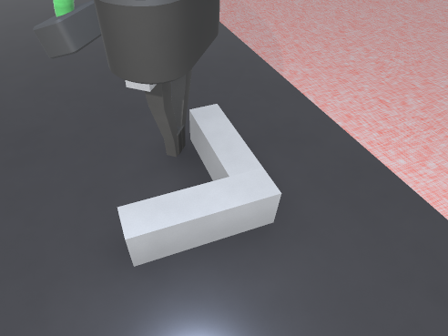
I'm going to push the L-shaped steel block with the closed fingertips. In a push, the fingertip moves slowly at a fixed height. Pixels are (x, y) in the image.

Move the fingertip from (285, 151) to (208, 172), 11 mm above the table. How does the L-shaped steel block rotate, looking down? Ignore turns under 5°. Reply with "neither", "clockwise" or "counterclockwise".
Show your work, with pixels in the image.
In the image, it goes mostly left.
The center of mass is at (211, 183). Projected to the push's height, it's at (211, 188).
The push's line passes above the center of mass.
Pushing left, above the center of mass, turns it counterclockwise.
Answer: counterclockwise
